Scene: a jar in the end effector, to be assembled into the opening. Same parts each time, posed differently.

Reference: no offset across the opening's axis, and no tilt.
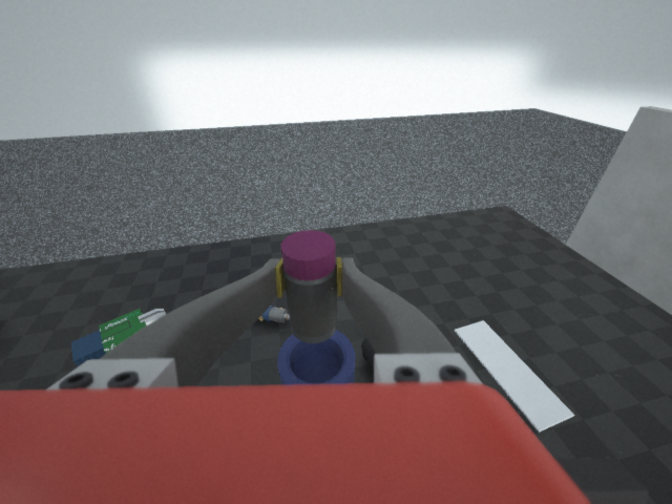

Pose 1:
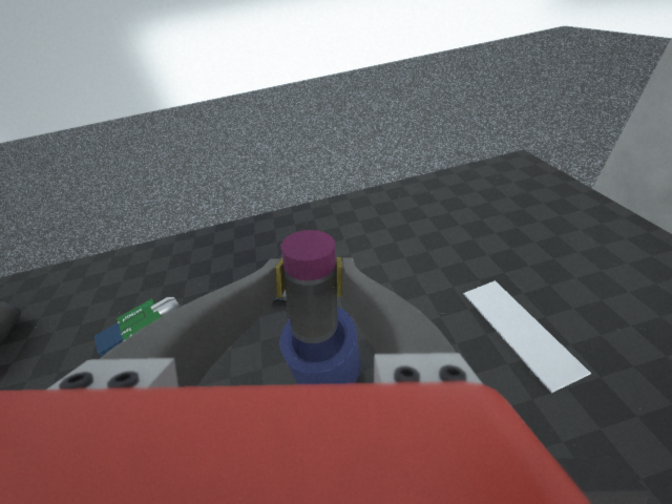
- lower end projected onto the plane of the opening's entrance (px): (319,343)

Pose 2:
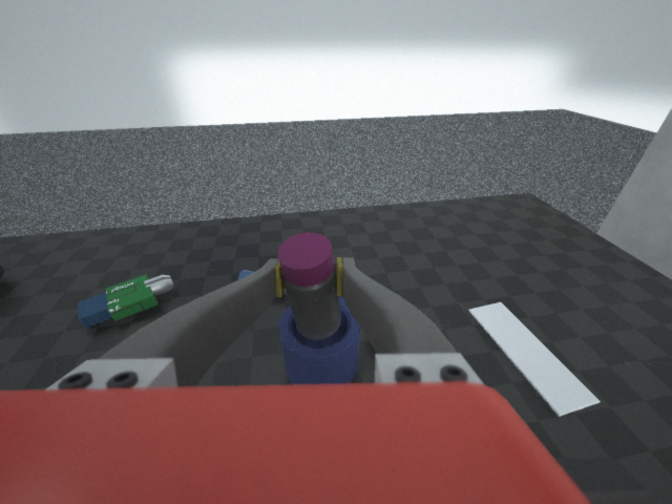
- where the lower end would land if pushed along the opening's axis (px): (319,324)
